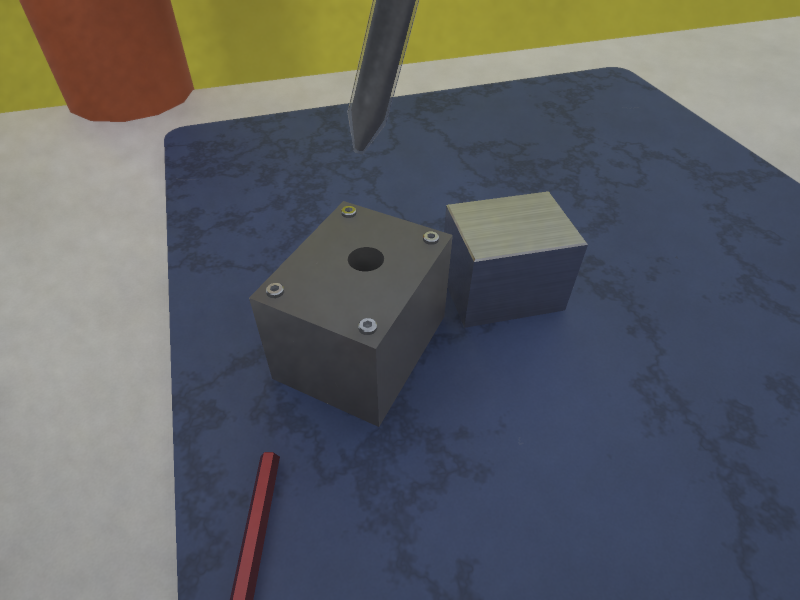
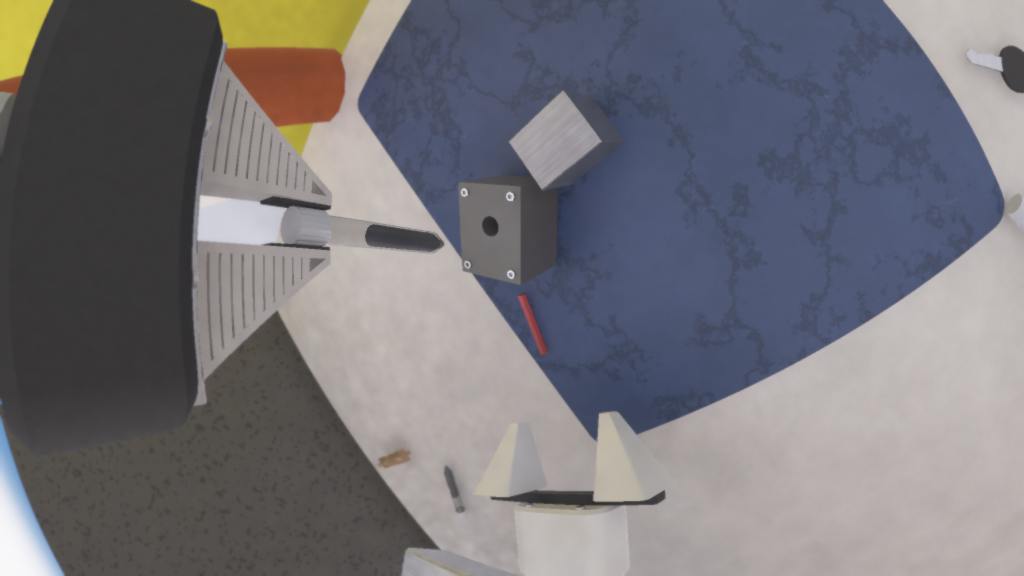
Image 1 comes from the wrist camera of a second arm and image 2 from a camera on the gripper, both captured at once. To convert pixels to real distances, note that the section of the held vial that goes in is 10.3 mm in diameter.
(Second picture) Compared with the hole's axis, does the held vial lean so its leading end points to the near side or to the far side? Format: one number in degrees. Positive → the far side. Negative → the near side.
15
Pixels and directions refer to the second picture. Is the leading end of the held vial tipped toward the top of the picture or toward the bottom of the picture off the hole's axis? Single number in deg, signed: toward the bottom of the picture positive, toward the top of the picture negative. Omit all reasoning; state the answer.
15
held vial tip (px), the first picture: (358, 152)
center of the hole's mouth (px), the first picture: (365, 258)
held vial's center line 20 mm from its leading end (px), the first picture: (377, 73)
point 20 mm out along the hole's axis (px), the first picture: (363, 207)
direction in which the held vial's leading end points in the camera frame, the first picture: [-0.28, 0.82, 0.51]
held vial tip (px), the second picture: (442, 244)
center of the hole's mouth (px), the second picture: (490, 226)
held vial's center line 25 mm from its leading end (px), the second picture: (409, 240)
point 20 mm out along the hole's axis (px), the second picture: (466, 234)
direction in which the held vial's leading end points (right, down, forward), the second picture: [0.42, -0.02, 0.91]
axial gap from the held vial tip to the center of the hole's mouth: 38.2 mm
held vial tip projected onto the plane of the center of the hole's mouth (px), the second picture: (490, 228)
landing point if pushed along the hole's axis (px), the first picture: (364, 260)
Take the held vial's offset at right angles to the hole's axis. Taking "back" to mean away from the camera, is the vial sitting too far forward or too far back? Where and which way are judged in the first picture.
too far forward
